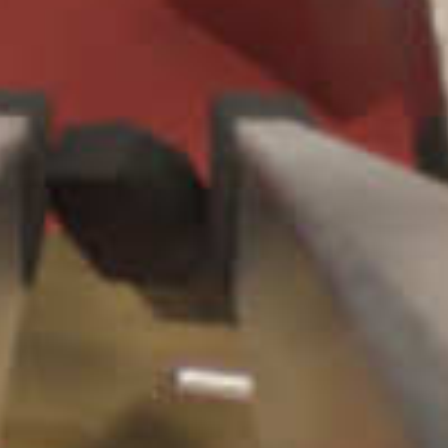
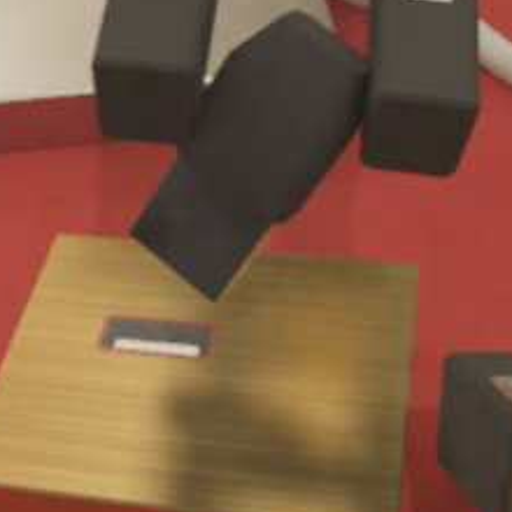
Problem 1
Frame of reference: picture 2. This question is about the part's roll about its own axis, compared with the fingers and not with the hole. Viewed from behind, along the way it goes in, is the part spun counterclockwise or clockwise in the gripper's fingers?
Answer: clockwise

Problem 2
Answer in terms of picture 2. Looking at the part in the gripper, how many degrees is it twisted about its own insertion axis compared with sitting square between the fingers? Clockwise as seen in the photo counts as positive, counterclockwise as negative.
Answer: 20°

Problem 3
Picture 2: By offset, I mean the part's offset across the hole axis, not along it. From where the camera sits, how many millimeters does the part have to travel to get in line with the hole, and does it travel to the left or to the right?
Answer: 3 mm, to the left

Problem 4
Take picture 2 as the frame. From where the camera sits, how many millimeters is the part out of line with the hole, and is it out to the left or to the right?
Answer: 3 mm, to the right

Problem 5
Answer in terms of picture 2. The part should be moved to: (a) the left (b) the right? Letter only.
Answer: a

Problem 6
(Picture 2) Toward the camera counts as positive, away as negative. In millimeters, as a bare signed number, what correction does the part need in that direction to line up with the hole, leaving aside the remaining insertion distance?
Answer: -1

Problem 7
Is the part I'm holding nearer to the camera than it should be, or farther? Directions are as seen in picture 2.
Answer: It's nearer than it should be.

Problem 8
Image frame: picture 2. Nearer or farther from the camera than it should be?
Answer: nearer

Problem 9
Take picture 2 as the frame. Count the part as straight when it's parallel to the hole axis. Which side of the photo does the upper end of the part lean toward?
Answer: The right.

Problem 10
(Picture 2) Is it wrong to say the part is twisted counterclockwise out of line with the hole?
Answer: Yes

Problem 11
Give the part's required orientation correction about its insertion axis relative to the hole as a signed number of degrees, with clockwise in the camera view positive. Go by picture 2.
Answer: -18°

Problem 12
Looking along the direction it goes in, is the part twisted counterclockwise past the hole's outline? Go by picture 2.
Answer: No.

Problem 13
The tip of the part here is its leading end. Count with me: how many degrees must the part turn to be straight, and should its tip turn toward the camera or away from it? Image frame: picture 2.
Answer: 5 degrees, away from the camera.

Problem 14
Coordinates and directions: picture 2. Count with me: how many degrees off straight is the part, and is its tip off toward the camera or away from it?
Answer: 5 degrees, toward the camera.

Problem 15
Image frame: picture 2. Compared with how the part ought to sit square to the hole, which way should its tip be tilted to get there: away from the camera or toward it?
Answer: Away from the camera
